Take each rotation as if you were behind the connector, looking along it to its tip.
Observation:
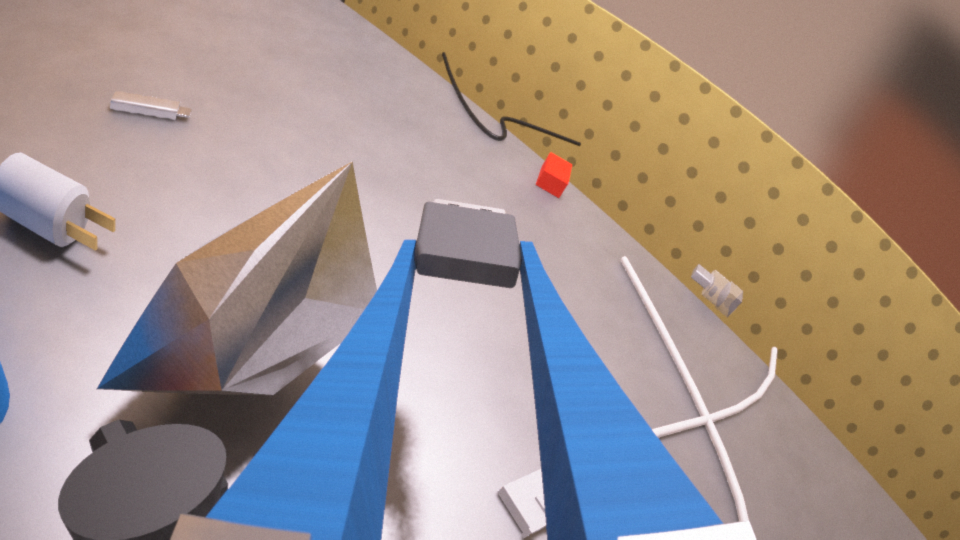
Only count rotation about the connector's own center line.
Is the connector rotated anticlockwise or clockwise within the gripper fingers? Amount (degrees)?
clockwise, 9°
